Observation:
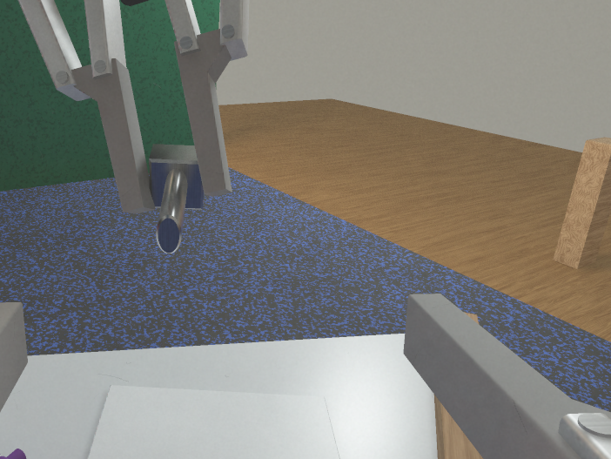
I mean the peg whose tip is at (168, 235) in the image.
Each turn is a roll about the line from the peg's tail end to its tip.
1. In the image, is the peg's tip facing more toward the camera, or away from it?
Toward
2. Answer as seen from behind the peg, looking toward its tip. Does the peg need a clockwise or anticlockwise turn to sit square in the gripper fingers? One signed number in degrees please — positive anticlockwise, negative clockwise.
-18
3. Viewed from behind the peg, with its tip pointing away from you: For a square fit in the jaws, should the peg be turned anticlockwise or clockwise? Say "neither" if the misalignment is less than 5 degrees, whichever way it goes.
Clockwise
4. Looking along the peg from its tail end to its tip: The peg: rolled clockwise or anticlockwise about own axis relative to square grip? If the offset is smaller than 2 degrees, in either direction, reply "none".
Anticlockwise
